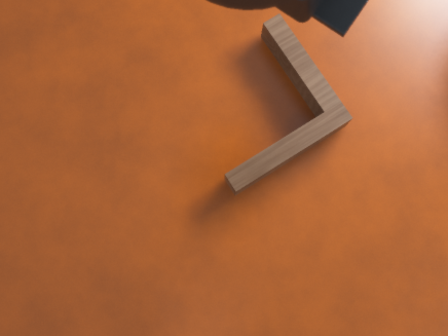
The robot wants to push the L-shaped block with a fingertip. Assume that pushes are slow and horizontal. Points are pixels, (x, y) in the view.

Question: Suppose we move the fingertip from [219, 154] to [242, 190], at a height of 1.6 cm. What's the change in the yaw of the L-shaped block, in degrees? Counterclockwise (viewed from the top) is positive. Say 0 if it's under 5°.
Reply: 15
